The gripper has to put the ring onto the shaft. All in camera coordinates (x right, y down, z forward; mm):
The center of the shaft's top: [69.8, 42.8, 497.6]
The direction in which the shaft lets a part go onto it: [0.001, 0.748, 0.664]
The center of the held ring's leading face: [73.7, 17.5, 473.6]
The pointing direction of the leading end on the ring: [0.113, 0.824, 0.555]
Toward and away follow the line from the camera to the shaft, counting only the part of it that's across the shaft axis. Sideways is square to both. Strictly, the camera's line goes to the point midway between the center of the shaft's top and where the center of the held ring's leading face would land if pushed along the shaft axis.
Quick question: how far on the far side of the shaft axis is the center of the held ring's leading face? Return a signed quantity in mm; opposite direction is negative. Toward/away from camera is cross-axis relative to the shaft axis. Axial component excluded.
-0.3

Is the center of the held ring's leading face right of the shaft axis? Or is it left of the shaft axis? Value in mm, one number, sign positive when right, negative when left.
4.0

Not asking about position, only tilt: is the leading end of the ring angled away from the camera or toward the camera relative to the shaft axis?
toward

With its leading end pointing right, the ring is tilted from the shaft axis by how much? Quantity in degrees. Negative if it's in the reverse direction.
8
